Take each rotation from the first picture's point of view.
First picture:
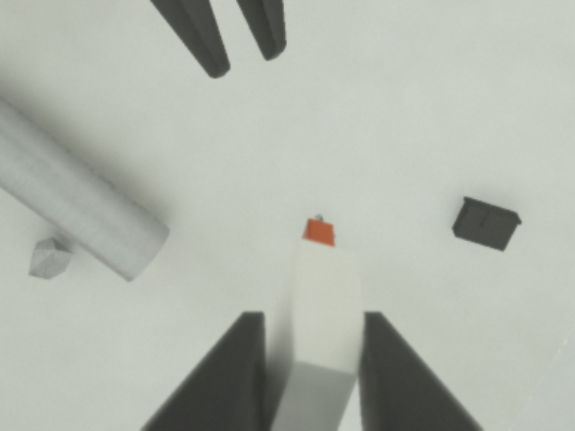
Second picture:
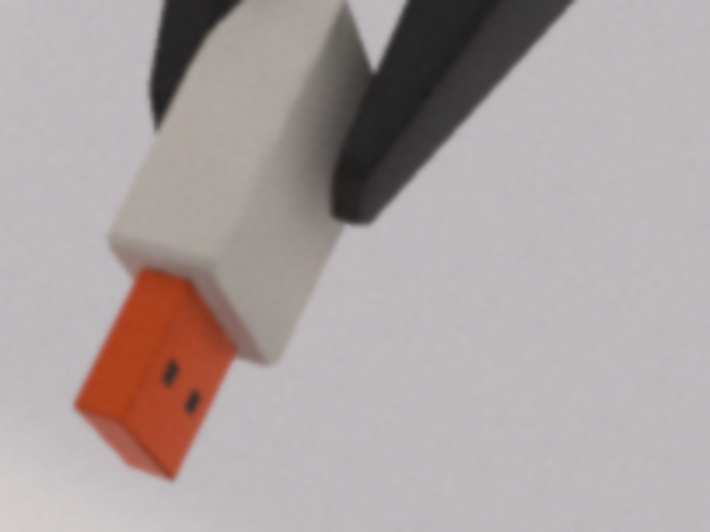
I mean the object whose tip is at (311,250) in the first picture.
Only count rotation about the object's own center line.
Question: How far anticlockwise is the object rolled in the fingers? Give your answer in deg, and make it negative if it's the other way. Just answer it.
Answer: -17

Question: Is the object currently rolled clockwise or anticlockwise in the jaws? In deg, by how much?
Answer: 17° clockwise
